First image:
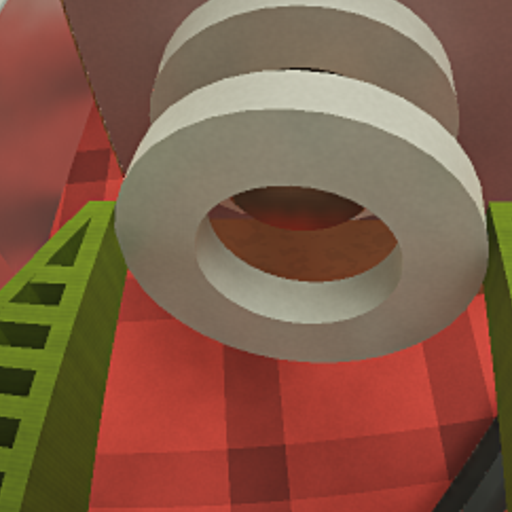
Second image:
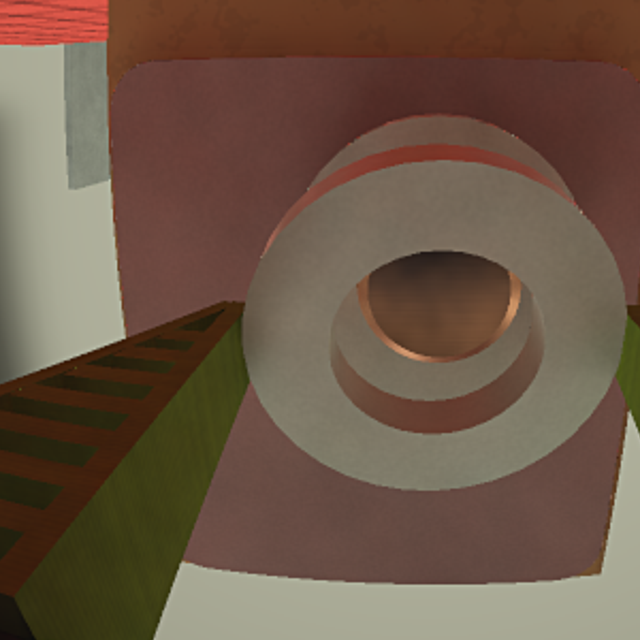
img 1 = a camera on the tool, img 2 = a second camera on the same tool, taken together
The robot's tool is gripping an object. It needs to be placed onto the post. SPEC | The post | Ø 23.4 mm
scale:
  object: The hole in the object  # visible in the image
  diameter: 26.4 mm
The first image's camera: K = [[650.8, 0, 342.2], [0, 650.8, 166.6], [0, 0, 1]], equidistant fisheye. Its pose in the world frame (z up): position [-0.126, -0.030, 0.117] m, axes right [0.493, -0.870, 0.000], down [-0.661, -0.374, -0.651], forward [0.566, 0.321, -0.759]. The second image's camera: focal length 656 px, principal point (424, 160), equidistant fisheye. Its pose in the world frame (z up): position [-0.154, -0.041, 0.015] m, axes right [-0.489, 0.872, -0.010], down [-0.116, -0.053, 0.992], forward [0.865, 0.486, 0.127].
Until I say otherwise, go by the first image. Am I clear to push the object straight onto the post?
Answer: Not yet. Swing the object's back end 4° right and 8° away from the camera, pivoting on its leading end. Shift the object 1.8 mm away from the camera. Then guide it straight on.
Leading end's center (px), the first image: (303, 219)
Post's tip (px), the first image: (300, 190)
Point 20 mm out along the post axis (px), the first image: (294, 316)
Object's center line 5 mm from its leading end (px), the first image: (299, 247)
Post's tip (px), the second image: (439, 292)
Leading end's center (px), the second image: (433, 320)
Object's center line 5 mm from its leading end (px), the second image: (436, 339)
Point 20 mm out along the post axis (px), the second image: (442, 349)
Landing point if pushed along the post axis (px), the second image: (433, 303)
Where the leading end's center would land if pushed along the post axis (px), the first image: (305, 182)
